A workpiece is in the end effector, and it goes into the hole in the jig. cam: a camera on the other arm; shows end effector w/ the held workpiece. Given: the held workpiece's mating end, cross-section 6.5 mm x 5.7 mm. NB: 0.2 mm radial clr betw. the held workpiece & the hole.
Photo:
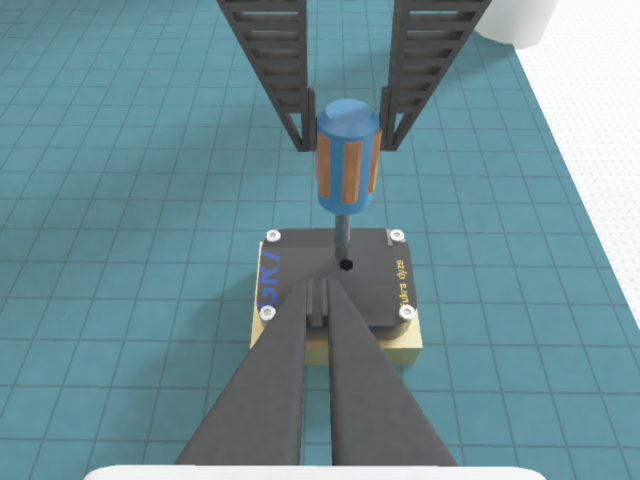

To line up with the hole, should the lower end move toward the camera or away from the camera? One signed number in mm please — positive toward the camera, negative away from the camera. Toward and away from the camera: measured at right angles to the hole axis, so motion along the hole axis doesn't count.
2.7

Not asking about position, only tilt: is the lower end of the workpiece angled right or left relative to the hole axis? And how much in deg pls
1 deg right

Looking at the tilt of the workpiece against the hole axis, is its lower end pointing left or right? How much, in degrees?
1 deg right

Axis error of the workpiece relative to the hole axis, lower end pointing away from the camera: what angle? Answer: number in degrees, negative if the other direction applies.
-7
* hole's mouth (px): (346, 264)
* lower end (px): (340, 255)
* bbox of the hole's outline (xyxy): [339, 258, 353, 270]
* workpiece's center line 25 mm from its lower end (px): (343, 217)
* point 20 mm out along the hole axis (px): (348, 240)
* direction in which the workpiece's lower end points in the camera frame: [0.00, 0.66, 0.75]
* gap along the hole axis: 3.5 mm
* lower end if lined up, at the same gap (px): (346, 260)
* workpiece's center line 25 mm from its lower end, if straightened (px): (343, 222)
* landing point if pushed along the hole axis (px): (340, 259)
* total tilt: 7 deg
